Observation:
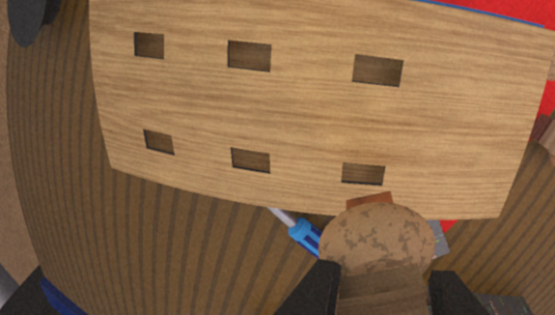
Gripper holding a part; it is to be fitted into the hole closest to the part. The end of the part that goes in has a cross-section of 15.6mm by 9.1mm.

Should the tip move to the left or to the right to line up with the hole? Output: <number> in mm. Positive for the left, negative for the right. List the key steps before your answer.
Tip at (371, 204), hole at (363, 174)
Gap along the axis ≈ 11.9 mm
Pushed straight in, it lands at (369, 184)
Its miss has a component of 5.6 px to the right
Scale that way ≈ 2.66 px/mm
Offset = 5.6 / 2.66 = 2.1 mm
Answer: 2.1
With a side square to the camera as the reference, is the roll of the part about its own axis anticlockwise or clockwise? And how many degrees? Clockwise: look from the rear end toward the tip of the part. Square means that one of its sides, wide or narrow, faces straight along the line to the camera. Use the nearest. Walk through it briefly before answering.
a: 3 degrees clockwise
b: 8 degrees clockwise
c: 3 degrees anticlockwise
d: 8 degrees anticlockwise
Across its tip, its midline runs from (350, 208) to (391, 199)
Square to the camera, that would run from (349, 206) to (392, 202)
So it's rolled about 8° anticlockwise
Answer: d
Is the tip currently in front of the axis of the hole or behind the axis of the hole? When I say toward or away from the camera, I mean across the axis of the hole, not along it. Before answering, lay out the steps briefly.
Tip at (371, 204), hole at (363, 174)
Gap along the axis ≈ 11.9 mm
Pushed straight in, it lands at (369, 184)
Its miss has a component of 10.5 px away from the viewer
Scale that way ≈ 2.14 px/mm
Offset = 10.5 / 2.14 = 4.9 mm
Answer: Behind
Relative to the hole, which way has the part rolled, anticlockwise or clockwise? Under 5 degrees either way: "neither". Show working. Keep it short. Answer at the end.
Across its tip, its midline runs from (350, 208) to (391, 199)
Matched to the hole, that would run from (349, 203) to (391, 205)
So it's rolled about 20° anticlockwise
Answer: Anticlockwise
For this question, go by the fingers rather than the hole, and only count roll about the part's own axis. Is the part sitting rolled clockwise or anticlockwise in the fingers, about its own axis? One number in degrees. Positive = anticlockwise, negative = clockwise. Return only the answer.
20
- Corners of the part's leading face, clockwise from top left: (347, 199), (389, 190), (394, 208), (353, 217)
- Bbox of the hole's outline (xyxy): [340, 162, 385, 186]
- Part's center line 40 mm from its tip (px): (384, 302)
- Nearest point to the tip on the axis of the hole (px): (364, 194)
